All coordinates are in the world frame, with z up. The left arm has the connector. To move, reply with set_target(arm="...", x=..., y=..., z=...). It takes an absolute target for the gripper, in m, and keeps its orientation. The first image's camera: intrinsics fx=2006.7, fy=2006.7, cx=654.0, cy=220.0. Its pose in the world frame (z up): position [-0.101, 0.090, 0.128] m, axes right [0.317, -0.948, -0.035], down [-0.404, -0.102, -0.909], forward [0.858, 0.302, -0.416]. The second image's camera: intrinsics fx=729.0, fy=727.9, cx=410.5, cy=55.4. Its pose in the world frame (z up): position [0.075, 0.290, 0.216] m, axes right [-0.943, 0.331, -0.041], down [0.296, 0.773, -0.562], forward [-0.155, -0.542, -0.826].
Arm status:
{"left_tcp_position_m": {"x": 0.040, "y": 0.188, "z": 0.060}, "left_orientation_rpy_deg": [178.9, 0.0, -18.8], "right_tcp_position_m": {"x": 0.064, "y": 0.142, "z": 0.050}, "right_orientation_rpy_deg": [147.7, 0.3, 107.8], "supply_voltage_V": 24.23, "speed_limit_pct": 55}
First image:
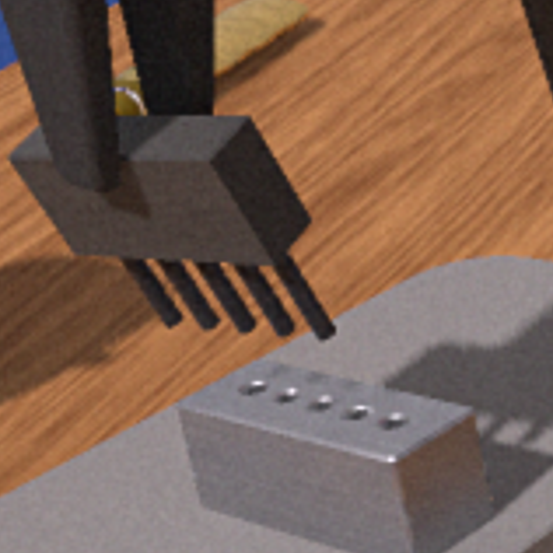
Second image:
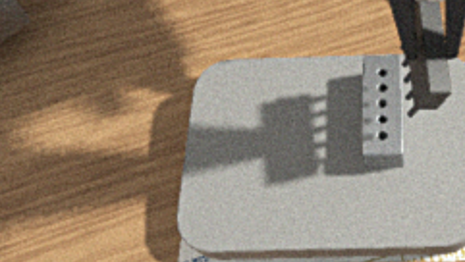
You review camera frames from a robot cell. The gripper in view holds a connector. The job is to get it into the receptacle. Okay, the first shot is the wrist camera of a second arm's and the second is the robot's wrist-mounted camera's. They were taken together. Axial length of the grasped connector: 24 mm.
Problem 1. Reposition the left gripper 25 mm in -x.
set_target(arm="left", x=0.015, y=0.188, z=0.060)
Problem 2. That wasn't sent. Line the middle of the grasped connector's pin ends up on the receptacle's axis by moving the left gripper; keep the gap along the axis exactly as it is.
set_target(arm="left", x=0.048, y=0.187, z=0.060)
